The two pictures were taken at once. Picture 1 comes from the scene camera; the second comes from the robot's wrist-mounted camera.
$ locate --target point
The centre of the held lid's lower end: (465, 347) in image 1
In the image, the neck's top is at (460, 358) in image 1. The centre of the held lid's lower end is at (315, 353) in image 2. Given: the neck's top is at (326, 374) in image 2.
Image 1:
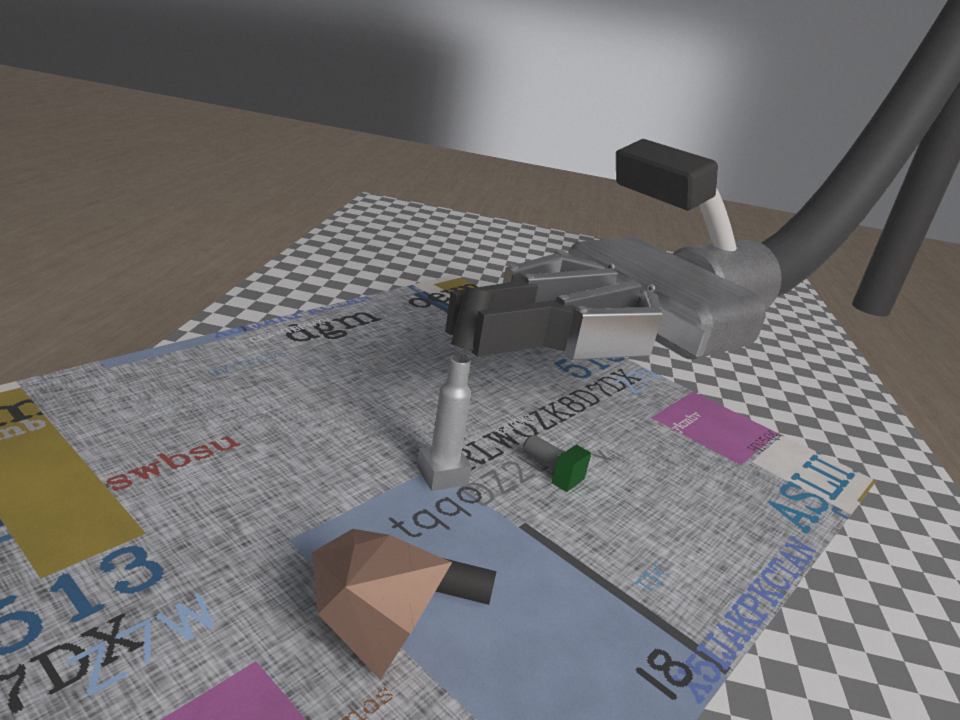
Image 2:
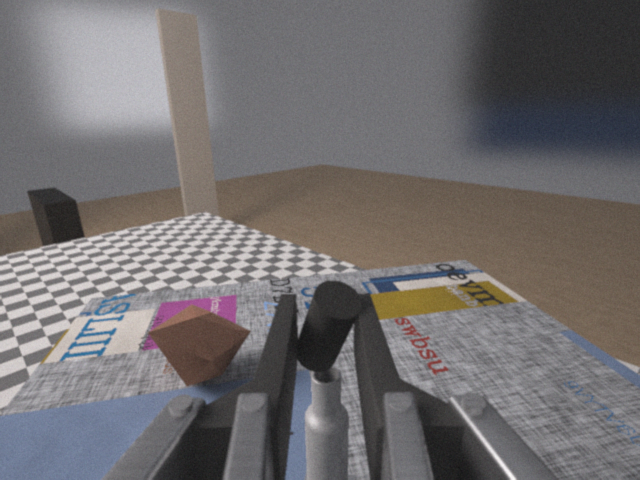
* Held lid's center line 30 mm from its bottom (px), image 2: (337, 300)
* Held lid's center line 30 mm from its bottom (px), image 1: (480, 292)
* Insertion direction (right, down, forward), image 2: [0.02, 0.94, 0.34]

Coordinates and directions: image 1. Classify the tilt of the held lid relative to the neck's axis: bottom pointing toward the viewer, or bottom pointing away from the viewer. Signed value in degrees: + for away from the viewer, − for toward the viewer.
-24
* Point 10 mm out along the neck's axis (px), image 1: (462, 342)
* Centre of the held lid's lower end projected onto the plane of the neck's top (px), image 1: (462, 362)

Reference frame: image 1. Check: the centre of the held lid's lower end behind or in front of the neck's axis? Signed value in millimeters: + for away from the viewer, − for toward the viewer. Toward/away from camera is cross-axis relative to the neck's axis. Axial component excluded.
-3.6

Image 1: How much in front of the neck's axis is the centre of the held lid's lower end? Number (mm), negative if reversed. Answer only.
3.6
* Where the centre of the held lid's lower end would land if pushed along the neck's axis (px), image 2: (316, 372)
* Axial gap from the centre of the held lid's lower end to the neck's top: 8.7 mm
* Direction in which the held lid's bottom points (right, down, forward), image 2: [-0.24, 0.74, 0.62]
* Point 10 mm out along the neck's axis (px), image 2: (326, 351)
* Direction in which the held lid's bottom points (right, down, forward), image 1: [-0.26, 0.96, 0.05]
